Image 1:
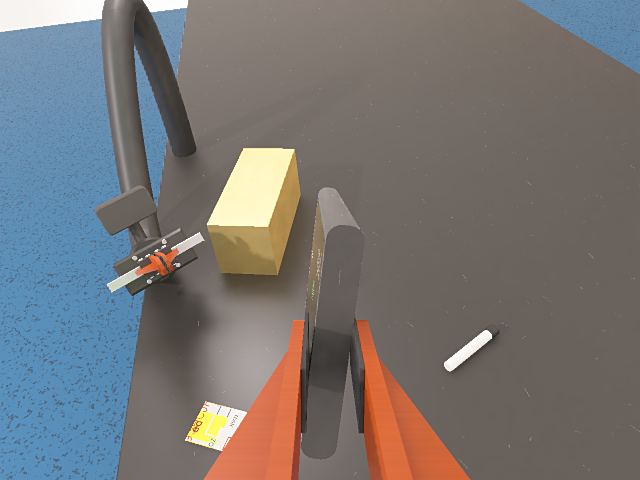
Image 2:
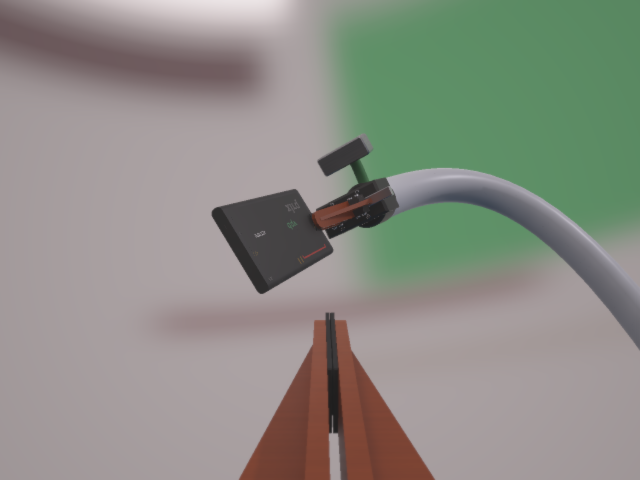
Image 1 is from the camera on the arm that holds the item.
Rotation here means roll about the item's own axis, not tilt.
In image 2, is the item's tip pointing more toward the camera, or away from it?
Toward
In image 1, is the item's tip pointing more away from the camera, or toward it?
Away
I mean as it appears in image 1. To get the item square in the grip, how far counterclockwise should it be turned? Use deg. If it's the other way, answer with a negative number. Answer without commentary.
+7
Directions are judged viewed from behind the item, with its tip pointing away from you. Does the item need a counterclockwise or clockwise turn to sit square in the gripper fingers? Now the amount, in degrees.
Counterclockwise, 7°
